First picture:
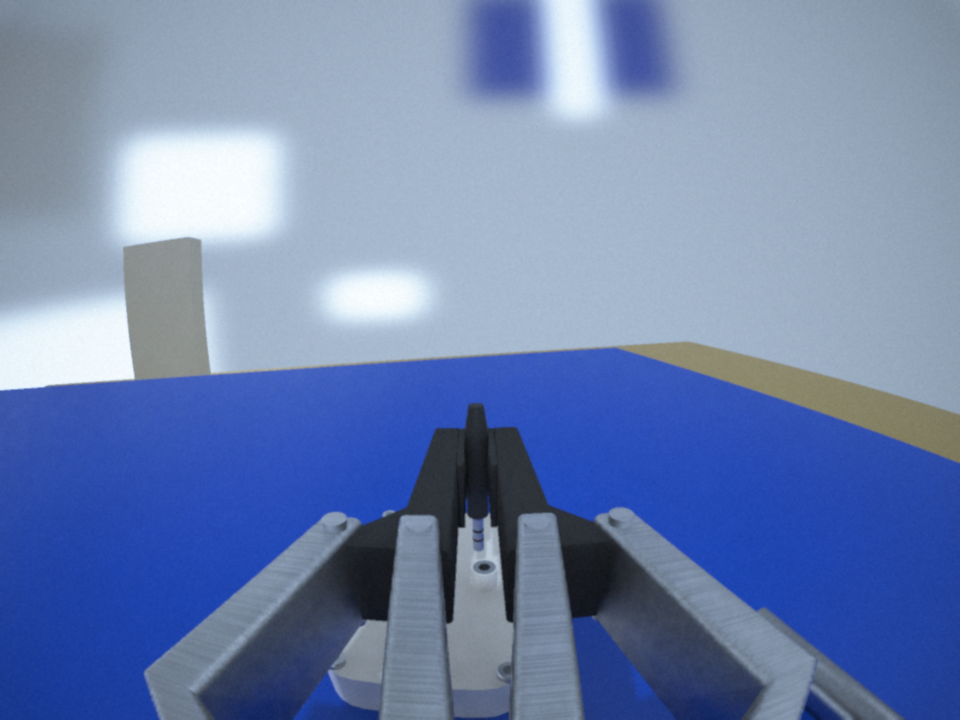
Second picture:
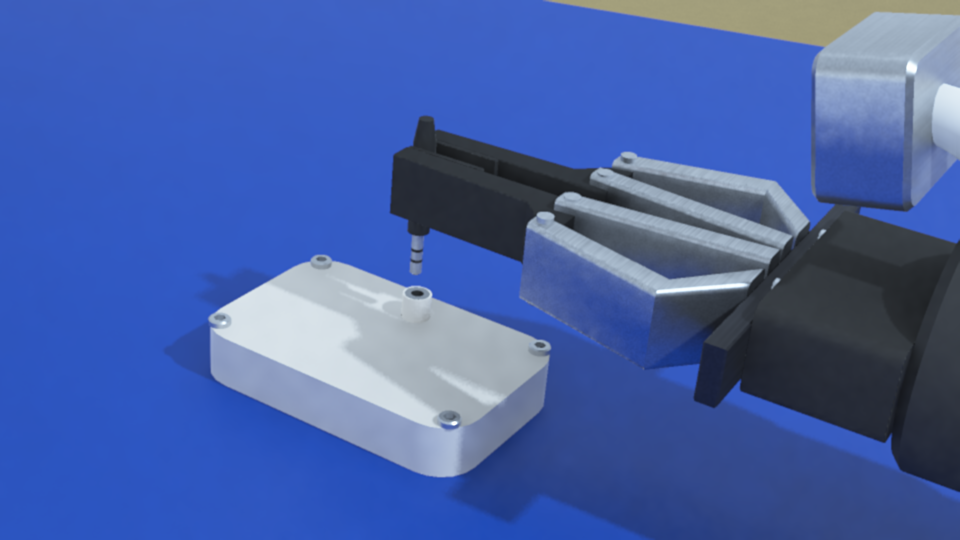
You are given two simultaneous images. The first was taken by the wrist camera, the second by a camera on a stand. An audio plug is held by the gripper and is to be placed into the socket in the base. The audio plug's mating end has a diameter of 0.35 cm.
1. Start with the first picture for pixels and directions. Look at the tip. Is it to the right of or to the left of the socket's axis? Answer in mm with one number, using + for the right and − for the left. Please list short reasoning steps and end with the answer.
Tip at (478, 549), socket at (484, 567)
Gap along the axis ≈ 7.7 mm
Pushed straight in, it lands at (478, 567)
Its miss has a component of 5.5 px to the left
Scale that way ≈ 3.02 px/mm
Offset = 5.5 / 3.02 = 1.8 mm
Final answer: -1.8
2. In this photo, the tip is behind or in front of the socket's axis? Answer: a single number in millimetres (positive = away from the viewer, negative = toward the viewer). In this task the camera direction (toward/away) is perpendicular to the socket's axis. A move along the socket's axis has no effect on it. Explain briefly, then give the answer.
The first picture: tip at (478, 549), socket at (484, 567)
The second picture: tip at (415, 273), socket at (417, 293)
Let g be the gap along the axis, d the offset away from the first picture's camera, and s the offset to the right in the first picture
s ≈ -1.8 mm
In the first picture it looks 6.0 mm out along the axis: 0.77 g + 0.64 d + 0.01 s = 6.0
In the second picture it looks -1.0 mm across the axis (right is positive): -0.86 d + 0.52 s = -1.0
Solving: g = 7.8 mm, d = 0.1 mm
Final answer: 0.1
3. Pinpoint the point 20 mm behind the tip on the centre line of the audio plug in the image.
(477, 497)
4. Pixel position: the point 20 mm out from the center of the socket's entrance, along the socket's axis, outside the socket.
(483, 518)
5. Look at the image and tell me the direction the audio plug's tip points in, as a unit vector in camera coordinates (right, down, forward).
[0.01, 0.98, 0.20]
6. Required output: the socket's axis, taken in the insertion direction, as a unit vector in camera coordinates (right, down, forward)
[0.01, 0.98, 0.20]
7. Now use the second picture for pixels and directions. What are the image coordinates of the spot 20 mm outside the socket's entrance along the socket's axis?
(421, 234)
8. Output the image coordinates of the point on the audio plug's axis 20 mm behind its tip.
(419, 212)
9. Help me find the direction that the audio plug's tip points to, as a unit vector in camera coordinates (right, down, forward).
[-0.08, 0.88, 0.47]
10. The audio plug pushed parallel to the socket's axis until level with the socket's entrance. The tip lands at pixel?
(413, 295)
